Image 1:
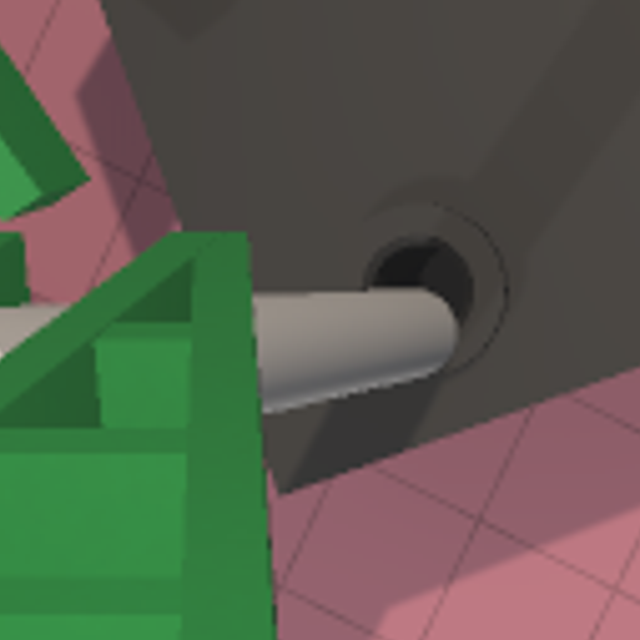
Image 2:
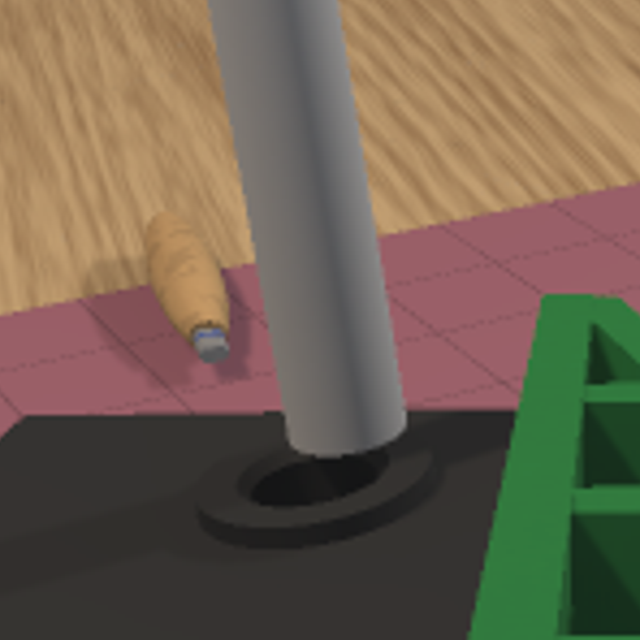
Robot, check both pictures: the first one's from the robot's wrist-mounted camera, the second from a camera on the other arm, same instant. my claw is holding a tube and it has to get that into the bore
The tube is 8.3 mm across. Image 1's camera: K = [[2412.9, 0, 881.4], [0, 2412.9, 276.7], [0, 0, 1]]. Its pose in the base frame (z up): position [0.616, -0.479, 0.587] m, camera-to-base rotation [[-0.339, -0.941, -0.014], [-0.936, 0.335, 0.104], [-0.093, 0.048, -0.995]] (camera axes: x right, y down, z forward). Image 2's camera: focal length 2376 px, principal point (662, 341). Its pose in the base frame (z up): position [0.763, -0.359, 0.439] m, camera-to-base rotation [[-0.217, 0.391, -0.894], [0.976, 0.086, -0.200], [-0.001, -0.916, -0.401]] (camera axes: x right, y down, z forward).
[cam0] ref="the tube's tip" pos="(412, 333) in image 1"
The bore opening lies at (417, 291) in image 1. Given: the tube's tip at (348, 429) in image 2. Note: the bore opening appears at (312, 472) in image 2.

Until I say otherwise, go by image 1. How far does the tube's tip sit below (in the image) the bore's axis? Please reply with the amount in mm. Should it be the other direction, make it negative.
3.9
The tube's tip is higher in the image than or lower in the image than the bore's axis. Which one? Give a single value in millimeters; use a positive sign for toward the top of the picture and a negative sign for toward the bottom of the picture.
-3.9
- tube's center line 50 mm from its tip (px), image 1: (281, 351)
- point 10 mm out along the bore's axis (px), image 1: (398, 292)
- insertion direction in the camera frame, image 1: [-0.02, -0.01, 1.00]
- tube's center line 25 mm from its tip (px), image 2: (287, 85)
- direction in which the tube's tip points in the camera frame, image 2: [0.11, 0.92, 0.39]
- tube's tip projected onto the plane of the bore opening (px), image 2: (351, 449)
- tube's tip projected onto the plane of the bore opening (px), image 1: (415, 332)
